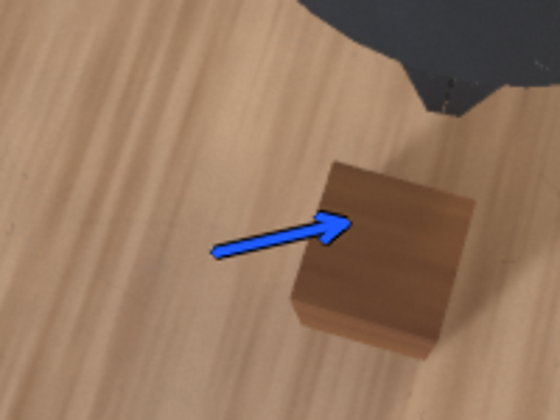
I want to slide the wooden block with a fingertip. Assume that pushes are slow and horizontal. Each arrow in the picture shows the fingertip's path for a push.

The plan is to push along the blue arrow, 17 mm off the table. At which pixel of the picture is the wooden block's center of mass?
(382, 267)

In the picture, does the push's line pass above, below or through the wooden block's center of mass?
Above it

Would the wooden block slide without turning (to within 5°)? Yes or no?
No
